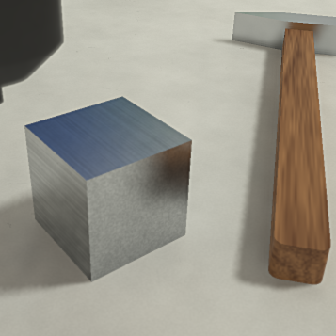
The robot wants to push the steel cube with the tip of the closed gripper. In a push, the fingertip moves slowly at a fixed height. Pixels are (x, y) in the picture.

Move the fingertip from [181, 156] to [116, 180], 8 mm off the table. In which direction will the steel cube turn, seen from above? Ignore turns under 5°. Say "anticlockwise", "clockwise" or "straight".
anticlockwise
